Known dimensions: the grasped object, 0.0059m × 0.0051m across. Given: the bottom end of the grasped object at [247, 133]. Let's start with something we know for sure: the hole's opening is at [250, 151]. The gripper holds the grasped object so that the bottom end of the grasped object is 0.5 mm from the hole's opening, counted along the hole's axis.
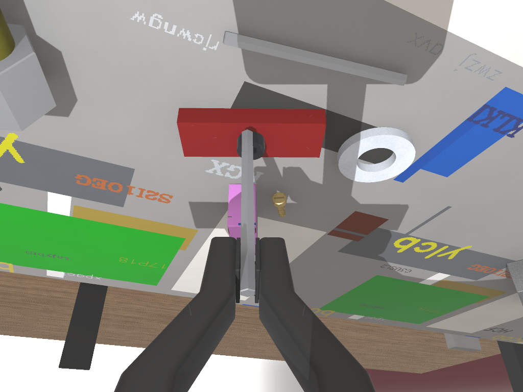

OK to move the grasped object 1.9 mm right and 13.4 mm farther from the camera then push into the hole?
Not yet. Tilt the grasped object's back end 8 degrees farther from the camera, pivoting on its tip. Then make that move, and guide it straight in.
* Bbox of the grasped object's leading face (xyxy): [241, 129, 252, 138]
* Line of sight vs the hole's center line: 50 degrees
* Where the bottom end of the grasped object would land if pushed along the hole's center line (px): [247, 132]
